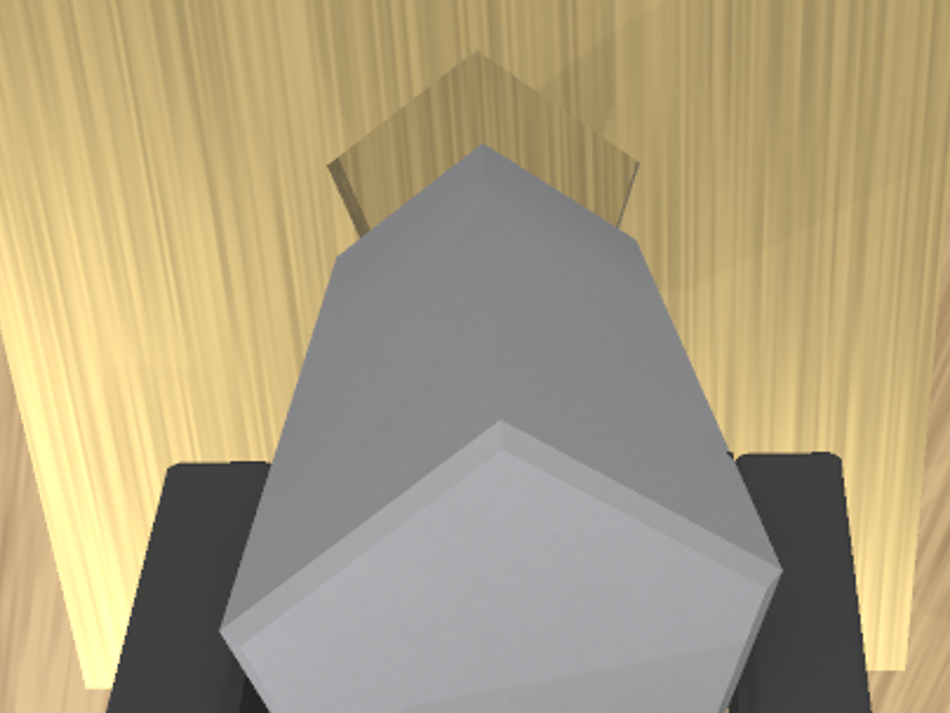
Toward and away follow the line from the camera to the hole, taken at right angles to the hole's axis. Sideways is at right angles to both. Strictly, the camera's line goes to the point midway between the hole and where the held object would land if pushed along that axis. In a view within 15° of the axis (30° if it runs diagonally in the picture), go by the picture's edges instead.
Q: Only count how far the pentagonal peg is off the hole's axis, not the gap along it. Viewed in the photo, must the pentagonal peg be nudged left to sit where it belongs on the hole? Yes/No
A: Yes

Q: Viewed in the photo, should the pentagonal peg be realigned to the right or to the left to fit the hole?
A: Left

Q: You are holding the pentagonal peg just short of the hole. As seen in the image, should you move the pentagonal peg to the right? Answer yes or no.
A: No

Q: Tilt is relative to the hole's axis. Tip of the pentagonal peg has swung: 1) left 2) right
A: 1

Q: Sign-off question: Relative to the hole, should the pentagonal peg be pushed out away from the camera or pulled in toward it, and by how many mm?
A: In toward the camera, 3.8 mm

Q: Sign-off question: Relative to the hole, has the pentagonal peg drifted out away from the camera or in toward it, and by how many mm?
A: Out away from the camera, 3.8 mm

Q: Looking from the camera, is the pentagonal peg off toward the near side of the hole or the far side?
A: Far side
